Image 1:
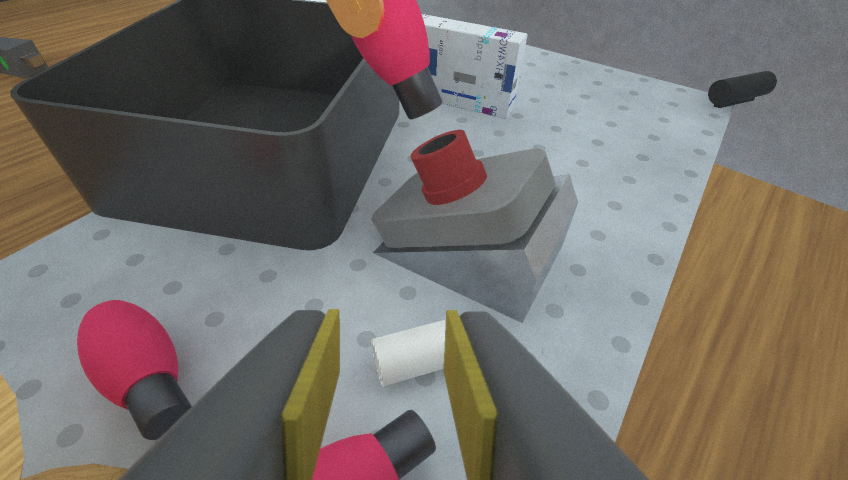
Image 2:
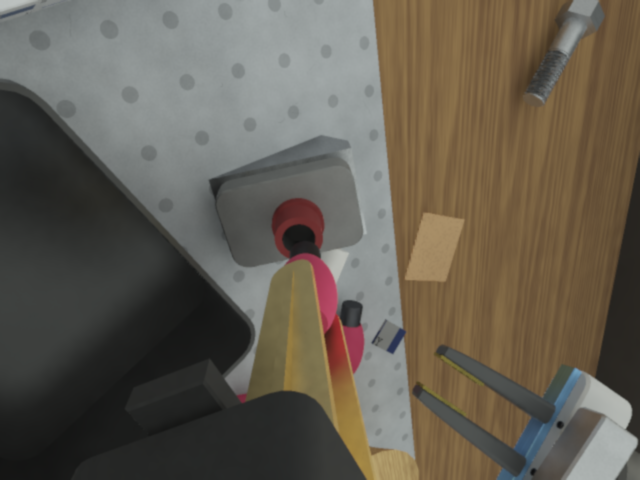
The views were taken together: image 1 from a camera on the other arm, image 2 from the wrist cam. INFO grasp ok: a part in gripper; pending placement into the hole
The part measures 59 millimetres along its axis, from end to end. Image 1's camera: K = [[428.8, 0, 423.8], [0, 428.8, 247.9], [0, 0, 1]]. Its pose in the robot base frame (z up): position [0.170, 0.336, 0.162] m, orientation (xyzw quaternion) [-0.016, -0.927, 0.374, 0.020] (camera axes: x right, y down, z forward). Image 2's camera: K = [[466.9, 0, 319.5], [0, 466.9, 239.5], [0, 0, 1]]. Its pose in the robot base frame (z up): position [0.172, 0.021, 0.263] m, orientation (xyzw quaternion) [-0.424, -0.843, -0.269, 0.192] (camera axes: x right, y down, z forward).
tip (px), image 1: (425, 110)
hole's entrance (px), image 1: (437, 144)
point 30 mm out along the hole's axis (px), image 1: (408, 78)
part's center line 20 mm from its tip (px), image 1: (404, 64)
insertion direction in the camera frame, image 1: [0.41, 0.79, 0.45]
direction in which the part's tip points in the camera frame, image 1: [0.43, 0.80, 0.42]
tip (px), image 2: (305, 254)
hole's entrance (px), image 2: (298, 239)
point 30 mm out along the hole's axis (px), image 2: (300, 267)
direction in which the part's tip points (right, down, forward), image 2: [-0.04, -0.46, 0.89]
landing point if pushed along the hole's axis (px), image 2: (303, 240)
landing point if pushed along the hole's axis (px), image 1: (440, 144)
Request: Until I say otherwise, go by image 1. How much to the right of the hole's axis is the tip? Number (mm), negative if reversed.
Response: 1
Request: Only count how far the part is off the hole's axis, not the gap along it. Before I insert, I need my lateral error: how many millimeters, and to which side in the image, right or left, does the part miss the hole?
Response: 1 mm, right
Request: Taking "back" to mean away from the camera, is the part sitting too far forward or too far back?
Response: too far forward
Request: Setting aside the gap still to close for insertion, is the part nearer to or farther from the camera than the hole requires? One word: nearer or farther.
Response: nearer
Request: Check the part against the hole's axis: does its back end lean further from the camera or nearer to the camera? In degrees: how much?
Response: 1.5° further
